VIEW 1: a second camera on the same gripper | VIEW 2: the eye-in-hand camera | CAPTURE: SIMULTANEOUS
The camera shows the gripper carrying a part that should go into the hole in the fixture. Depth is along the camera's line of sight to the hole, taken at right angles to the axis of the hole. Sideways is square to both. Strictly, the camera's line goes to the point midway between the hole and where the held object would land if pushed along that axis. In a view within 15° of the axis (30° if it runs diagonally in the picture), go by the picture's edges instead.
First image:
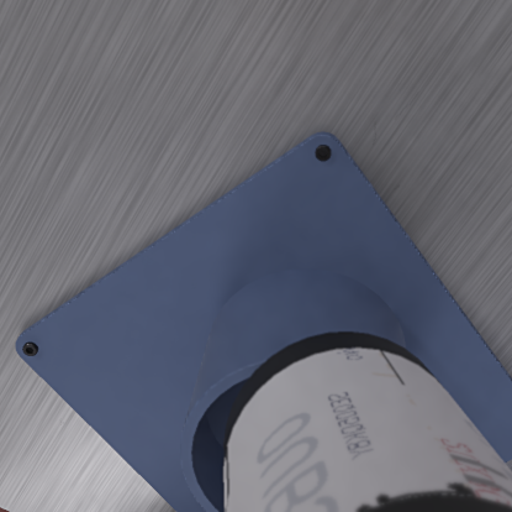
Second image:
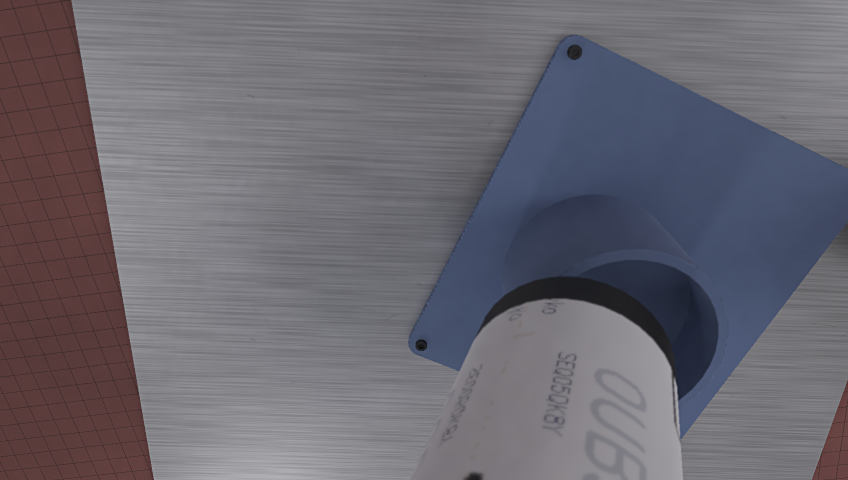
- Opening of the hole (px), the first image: (300, 459)
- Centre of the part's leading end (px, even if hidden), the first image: (338, 440)
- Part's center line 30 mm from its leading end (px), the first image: (359, 496)
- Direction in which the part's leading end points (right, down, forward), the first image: [-0.15, -0.15, 0.98]
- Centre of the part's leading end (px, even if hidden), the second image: (571, 361)
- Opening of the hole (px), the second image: (622, 345)
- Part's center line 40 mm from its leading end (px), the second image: (554, 448)
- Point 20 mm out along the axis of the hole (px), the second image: (641, 382)
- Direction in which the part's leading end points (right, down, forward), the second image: [0.29, -0.39, 0.87]
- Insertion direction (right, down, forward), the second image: [0.00, -0.40, 0.91]
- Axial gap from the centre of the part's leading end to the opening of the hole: 10.7 mm
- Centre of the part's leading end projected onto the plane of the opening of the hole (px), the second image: (564, 342)
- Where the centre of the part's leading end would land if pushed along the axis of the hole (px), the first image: (338, 413)
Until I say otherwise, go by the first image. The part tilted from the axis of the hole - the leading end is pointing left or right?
Left
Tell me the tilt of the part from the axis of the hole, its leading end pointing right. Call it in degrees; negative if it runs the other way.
-8
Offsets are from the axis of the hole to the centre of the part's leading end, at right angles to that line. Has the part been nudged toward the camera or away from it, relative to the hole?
Toward it
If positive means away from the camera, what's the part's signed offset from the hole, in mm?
-15.6 mm
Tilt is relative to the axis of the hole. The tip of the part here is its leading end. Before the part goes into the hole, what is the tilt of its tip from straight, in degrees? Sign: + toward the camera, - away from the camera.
-15°
